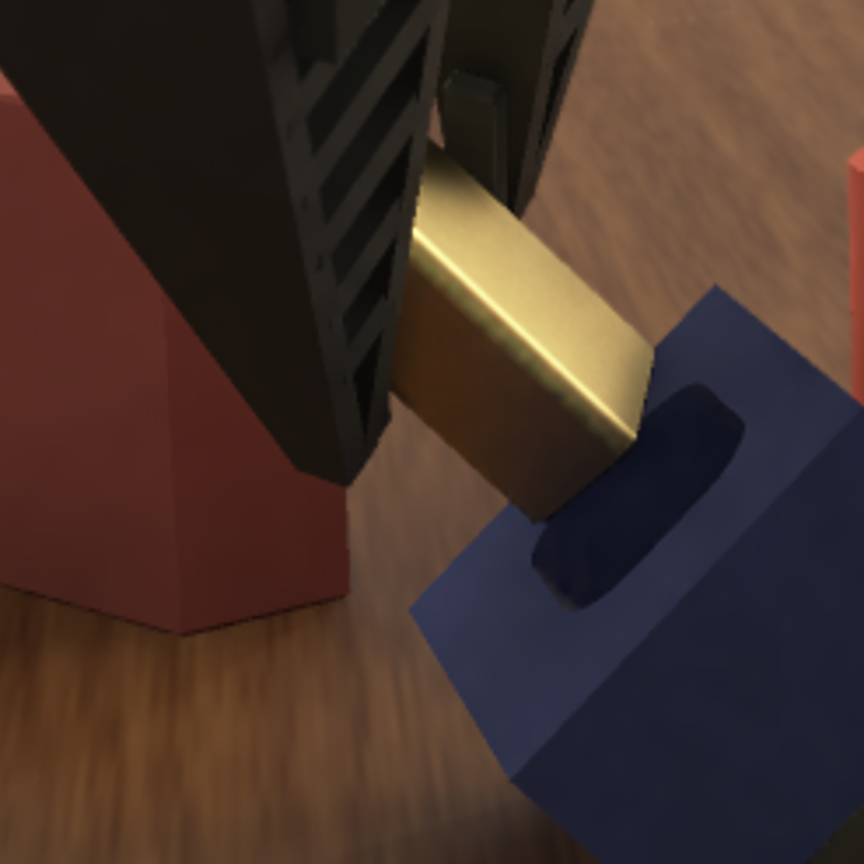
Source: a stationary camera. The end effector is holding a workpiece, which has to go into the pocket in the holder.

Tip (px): (599, 439)
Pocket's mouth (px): (635, 494)
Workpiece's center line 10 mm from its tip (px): (506, 353)
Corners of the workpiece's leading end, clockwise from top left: (565, 428), (656, 352), (635, 451), (540, 528)
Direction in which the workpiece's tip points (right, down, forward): [0.70, 0.65, 0.28]

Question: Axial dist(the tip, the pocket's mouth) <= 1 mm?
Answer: Yes
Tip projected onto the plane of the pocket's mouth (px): (600, 440)

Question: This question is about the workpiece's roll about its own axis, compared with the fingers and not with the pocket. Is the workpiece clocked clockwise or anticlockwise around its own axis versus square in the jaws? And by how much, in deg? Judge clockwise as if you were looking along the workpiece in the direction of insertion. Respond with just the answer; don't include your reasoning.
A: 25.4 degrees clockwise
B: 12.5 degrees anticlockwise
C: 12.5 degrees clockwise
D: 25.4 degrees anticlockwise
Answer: D

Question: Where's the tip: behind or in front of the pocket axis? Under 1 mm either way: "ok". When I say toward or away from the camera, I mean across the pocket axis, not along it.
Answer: Behind

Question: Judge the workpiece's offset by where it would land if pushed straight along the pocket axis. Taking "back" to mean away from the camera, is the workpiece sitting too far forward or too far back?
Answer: too far back

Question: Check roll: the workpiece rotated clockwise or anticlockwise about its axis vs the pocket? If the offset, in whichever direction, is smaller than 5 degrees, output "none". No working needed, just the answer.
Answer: Clockwise

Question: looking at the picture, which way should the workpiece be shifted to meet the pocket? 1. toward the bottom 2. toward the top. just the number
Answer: 1

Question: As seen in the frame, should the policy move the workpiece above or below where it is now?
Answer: Below

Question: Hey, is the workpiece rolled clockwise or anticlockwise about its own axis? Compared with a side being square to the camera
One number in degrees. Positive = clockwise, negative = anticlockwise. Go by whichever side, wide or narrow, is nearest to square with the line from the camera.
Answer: 25.6
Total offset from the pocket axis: 16.7 mm
